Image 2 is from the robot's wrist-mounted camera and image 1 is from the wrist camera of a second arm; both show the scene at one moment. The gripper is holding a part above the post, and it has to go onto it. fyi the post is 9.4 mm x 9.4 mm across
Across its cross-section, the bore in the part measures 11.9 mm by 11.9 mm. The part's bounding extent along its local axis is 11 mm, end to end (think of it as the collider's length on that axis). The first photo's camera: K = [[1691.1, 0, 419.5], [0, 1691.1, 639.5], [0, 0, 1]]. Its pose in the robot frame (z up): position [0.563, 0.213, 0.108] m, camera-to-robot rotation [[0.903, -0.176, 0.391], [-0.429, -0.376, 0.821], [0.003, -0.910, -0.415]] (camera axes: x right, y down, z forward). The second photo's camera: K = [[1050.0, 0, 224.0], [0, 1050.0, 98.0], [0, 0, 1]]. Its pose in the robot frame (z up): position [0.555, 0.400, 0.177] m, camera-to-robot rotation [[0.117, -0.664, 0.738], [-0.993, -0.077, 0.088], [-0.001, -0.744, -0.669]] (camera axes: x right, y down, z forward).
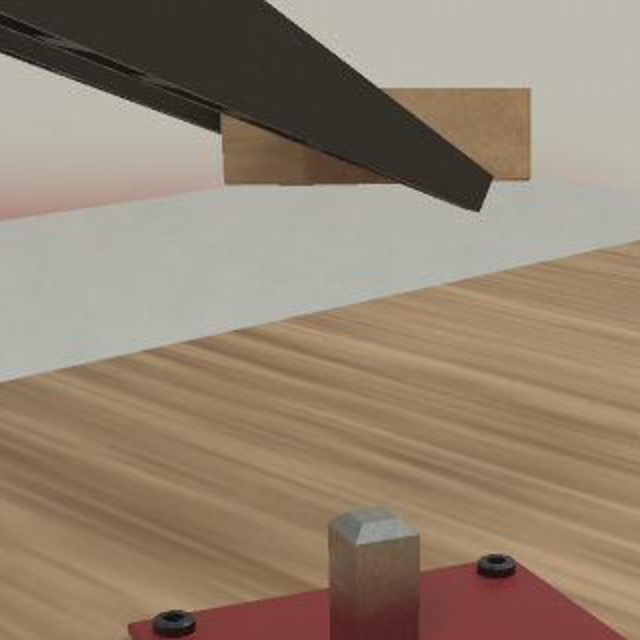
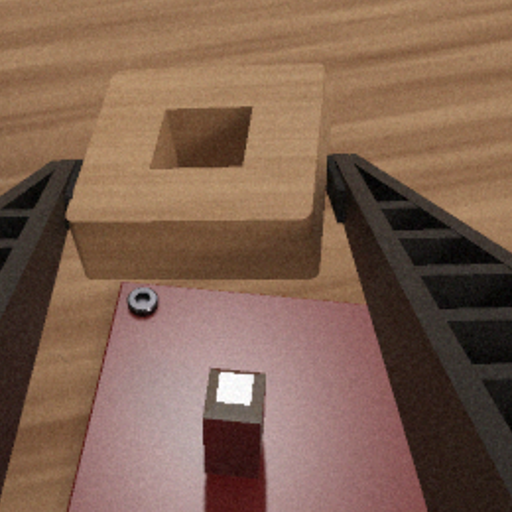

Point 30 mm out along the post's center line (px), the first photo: [371, 293]
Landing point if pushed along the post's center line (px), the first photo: [375, 505]
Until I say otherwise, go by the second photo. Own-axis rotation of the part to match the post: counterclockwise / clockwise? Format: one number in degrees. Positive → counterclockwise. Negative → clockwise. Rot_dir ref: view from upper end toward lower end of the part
0
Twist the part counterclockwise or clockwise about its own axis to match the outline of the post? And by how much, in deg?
0°
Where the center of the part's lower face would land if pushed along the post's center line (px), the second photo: [216, 376]
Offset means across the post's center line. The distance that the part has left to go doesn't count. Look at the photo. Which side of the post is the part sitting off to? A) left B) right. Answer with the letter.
A
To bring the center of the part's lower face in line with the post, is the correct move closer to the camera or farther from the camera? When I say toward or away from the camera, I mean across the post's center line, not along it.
Closer
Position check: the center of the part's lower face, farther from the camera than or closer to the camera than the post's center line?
Farther
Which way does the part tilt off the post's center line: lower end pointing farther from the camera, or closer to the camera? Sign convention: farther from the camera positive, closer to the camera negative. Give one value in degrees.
-4
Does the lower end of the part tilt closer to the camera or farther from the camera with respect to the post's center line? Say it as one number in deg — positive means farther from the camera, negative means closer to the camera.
-4
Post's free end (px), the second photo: [235, 388]
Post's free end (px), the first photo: [373, 514]
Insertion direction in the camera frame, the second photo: [0.00, 0.74, 0.67]
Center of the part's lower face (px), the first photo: [372, 182]
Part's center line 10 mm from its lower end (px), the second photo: [203, 141]
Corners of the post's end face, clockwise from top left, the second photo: [220, 372], [253, 375], [250, 404], [216, 401]
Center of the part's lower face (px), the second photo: [214, 196]
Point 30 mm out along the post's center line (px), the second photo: [236, 270]
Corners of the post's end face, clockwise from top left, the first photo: [346, 511], [383, 505], [399, 517], [362, 523]
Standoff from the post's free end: 43 mm
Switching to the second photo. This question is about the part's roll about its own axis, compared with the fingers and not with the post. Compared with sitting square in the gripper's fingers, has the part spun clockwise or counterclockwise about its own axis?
Clockwise
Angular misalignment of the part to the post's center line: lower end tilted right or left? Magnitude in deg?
Right, 8°
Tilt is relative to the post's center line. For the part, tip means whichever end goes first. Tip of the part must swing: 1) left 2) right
1
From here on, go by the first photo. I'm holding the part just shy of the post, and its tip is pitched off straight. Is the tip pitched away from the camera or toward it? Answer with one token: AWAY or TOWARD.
TOWARD
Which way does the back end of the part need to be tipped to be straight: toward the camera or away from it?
The back end needs to be tipped toward the camera.
